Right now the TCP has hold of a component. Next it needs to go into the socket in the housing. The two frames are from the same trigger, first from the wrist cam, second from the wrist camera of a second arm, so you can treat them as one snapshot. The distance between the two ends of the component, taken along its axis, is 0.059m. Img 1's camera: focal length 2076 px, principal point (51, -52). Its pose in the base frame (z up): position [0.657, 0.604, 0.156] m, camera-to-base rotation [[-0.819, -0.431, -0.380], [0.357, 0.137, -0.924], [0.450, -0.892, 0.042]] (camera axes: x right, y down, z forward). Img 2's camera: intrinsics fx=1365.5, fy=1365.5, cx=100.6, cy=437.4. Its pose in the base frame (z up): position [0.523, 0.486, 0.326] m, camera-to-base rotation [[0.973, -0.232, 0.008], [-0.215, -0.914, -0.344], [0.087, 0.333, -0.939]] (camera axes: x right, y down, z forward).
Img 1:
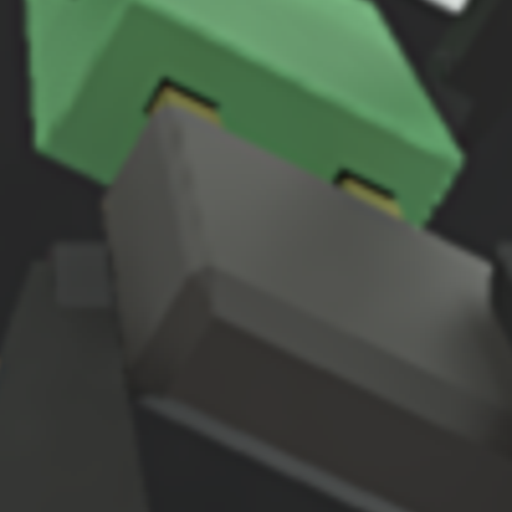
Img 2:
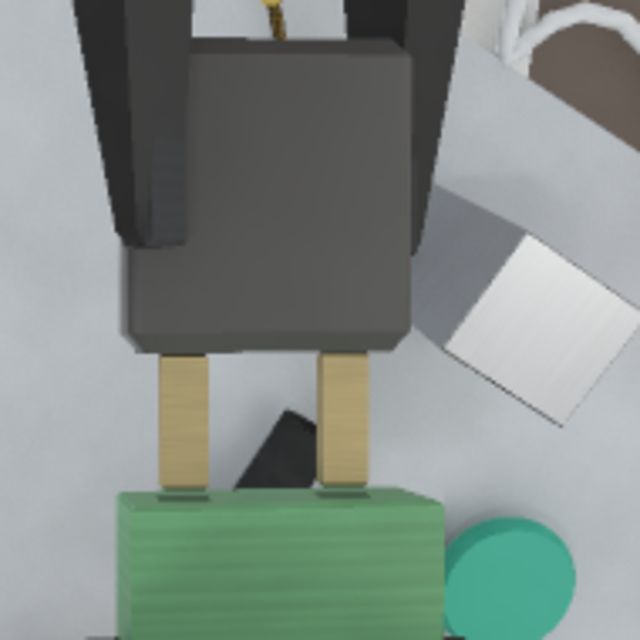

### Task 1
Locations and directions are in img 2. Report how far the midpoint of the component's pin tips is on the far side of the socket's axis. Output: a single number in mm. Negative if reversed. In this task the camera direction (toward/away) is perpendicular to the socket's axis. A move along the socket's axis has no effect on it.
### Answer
0

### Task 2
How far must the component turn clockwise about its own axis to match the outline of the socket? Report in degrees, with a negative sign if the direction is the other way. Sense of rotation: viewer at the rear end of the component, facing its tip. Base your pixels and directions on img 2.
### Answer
0.0

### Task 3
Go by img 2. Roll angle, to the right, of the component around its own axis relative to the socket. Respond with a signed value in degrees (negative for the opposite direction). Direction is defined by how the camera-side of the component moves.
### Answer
0.0

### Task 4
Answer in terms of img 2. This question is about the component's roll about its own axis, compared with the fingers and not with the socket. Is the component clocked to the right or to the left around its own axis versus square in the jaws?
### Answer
left
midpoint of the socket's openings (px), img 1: (270, 153)
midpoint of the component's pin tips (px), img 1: (271, 158)
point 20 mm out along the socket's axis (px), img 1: (297, 229)
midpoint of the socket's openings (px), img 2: (263, 496)
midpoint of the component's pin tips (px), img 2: (263, 487)
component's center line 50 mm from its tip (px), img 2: (262, 116)
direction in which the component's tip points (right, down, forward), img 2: [0.01, 1.00, 0.06]
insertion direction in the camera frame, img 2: [0.01, 1.00, 0.06]
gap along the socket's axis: 1 mm
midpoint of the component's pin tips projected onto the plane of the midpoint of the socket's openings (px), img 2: (263, 496)
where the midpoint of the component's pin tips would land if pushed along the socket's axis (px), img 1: (270, 154)
